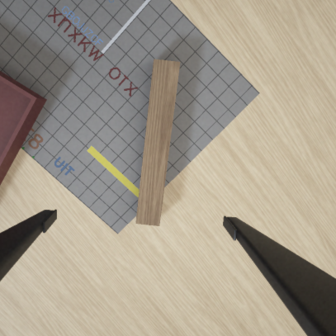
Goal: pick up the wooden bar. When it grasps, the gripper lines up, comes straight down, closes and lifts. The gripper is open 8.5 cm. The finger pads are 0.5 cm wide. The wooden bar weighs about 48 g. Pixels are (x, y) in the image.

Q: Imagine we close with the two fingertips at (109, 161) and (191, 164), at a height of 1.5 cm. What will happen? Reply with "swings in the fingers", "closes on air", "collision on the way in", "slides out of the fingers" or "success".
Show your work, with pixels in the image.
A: Way in: clear.
The fingers overlap it by 0.4 cm from their tips.
Width at the pads: 2.5 cm
Once gripped, the pads press on it about 5° from head-on.
Weight: about 48 g
Center of mass: (156, 145), 1.8 cm horizontally from the middle of where it's gripped
The pads can hold that.
Answer: success
